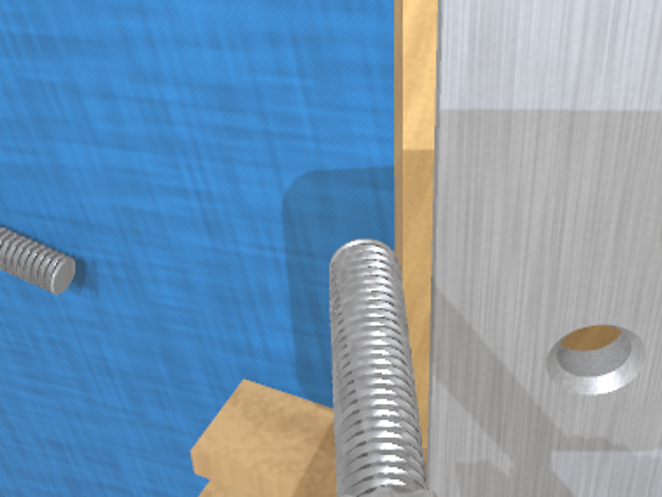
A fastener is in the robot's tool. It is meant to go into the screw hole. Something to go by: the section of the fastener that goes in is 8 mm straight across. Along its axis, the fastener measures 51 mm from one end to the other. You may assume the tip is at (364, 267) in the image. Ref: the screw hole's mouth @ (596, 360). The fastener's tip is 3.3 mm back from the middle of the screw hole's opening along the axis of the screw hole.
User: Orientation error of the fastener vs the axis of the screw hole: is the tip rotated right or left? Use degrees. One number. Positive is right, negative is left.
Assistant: -2.8
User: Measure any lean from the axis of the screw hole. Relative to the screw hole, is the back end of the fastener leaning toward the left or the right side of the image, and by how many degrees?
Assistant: Toward the right side, 2.8 degrees
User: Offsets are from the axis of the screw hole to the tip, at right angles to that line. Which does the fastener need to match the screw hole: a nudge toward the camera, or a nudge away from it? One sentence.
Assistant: It needs a nudge away from the camera.
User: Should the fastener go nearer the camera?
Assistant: No
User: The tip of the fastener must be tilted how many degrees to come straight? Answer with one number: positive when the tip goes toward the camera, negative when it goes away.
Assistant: +7.9°
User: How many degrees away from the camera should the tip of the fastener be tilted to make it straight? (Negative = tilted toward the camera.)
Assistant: -7.9°
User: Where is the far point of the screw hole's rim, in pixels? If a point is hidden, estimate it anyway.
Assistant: (597, 385)
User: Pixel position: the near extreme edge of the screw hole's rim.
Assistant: (594, 334)
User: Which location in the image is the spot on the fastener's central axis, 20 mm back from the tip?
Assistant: (373, 380)
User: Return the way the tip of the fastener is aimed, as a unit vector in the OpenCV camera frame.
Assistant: [-0.06, -0.56, 0.82]
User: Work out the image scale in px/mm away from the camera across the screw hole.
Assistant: 5.6
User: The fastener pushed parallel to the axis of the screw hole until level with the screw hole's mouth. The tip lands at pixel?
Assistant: (363, 247)
